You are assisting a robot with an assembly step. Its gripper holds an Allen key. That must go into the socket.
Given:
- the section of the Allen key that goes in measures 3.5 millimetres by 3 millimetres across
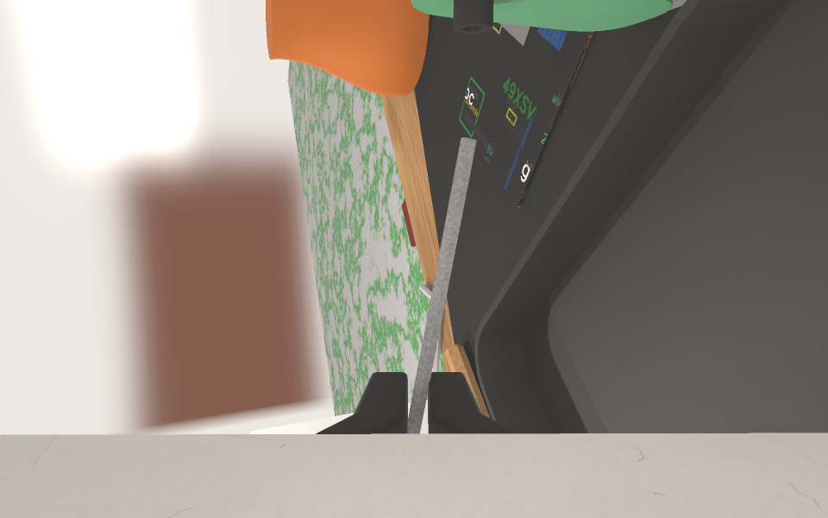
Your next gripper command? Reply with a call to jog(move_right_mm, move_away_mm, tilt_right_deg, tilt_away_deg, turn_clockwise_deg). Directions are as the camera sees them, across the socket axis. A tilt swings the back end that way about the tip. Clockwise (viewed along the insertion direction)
jog(0.4, 0.8, 10, 1, 21)
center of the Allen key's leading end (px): [468, 138]
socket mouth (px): [473, 29]
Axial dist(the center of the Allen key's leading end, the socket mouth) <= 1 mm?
no
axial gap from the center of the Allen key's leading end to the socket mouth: 21 mm
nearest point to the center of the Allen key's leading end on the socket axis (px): [471, 138]
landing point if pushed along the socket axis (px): [470, 28]
